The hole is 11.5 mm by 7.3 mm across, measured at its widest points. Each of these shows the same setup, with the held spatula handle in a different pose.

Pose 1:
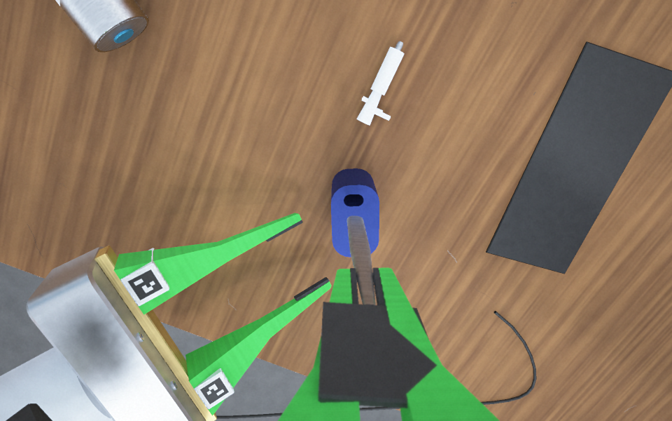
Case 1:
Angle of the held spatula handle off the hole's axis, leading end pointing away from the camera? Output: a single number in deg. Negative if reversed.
3.5
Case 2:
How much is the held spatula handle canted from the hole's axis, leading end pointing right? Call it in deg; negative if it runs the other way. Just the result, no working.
-0.9
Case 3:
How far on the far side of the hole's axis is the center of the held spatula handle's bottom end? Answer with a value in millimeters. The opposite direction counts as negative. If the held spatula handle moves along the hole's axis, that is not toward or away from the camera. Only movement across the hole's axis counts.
6
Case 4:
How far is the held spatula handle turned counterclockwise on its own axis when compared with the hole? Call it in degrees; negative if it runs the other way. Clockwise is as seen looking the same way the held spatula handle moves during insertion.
-6.0
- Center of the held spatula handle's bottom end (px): (354, 218)
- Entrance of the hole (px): (353, 200)
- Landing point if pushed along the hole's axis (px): (353, 210)
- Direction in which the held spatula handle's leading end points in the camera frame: [-0.01, -0.29, 0.96]

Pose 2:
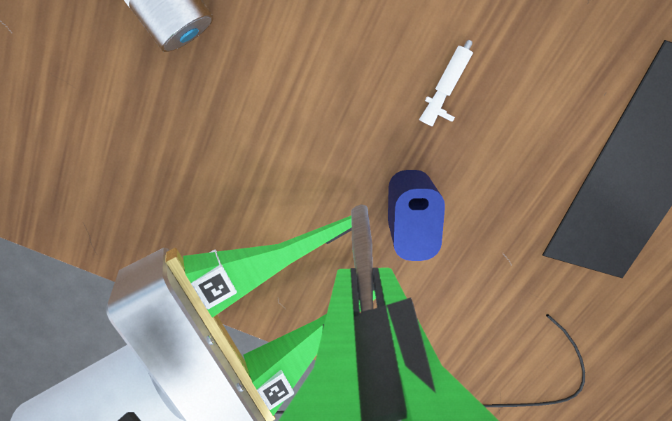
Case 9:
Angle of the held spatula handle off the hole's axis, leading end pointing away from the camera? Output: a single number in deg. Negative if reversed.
0.0
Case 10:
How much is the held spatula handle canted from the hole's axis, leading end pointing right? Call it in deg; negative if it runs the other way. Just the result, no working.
0.0
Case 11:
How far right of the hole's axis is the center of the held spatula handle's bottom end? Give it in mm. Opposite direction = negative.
-32
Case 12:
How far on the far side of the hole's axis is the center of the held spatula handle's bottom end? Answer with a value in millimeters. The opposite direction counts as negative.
-11
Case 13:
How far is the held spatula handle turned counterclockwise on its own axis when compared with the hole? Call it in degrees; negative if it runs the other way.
20.1
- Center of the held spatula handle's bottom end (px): (359, 207)
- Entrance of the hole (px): (418, 204)
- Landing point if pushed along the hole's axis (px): (358, 202)
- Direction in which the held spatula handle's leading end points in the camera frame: [0.03, -0.38, 0.92]

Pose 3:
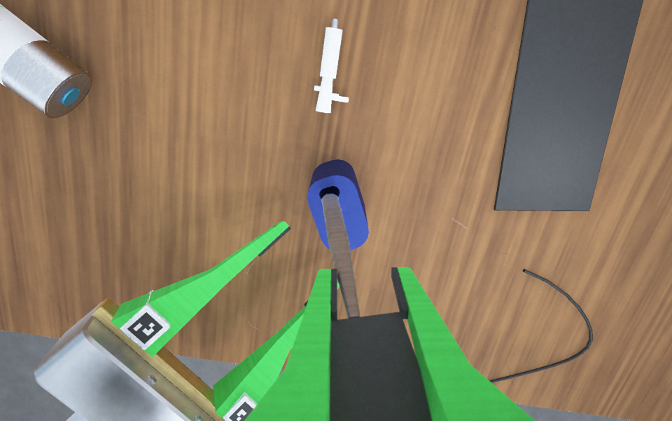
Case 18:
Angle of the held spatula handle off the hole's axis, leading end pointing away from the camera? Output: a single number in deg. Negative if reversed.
-6.8
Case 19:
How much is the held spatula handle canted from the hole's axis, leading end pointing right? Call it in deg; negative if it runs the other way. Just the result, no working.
-7.5
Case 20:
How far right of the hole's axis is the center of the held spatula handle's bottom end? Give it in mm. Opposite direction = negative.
0
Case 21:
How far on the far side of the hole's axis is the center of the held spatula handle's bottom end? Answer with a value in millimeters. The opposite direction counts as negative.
0
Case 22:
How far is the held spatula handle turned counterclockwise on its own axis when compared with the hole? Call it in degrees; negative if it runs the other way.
-13.2
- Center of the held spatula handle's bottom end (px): (329, 196)
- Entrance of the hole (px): (329, 193)
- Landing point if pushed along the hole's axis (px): (329, 193)
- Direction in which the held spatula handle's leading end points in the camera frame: [-0.10, -0.47, 0.88]
